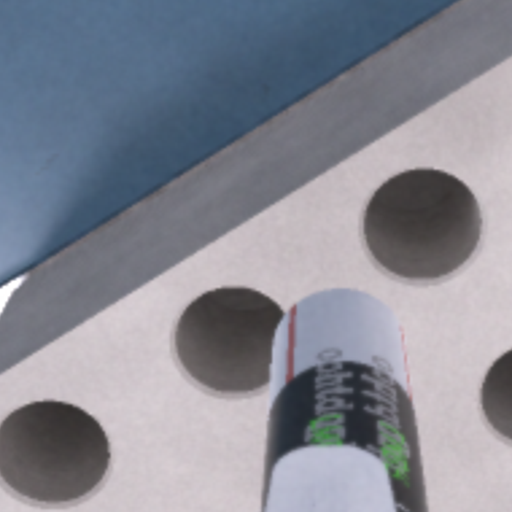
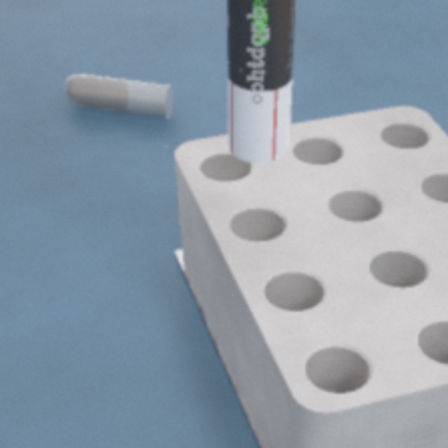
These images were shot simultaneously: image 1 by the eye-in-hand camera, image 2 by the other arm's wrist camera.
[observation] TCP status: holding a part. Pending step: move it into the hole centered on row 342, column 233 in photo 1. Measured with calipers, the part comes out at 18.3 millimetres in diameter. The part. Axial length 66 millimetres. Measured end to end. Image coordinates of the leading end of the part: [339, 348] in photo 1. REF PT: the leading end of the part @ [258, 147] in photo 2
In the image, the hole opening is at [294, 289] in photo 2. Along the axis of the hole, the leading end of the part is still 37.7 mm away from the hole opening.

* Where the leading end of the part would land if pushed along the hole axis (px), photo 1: [336, 248]

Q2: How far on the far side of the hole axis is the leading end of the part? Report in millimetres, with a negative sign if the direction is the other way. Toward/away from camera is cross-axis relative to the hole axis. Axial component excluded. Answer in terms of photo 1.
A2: -18

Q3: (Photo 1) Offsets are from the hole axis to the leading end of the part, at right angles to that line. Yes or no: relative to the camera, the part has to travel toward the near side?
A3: No
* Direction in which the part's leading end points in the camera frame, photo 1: [-0.08, -0.31, 0.95]
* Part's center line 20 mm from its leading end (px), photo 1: [341, 419]
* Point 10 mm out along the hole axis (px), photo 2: [295, 264]
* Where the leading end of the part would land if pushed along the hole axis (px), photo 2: [257, 248]
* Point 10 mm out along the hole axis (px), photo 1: [230, 369]

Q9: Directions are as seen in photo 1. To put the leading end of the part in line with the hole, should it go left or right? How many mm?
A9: Left, 16 mm

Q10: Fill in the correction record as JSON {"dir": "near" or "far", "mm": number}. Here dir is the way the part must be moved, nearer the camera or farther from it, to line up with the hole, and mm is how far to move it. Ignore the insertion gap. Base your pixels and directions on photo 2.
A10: {"dir": "near", "mm": 20}

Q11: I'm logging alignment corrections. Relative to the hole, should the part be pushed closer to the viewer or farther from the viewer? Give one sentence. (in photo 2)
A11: It should be pushed closer to the viewer.
